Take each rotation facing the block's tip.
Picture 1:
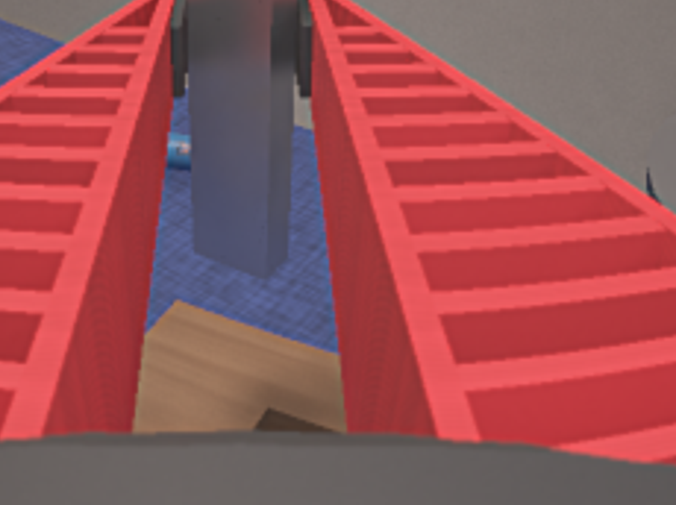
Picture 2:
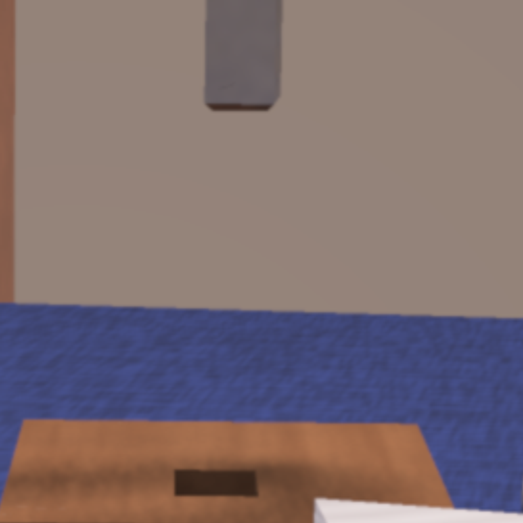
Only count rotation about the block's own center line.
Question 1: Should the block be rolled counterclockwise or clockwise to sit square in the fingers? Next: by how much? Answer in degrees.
clockwise, 32 degrees
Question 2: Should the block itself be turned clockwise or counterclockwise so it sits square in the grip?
clockwise
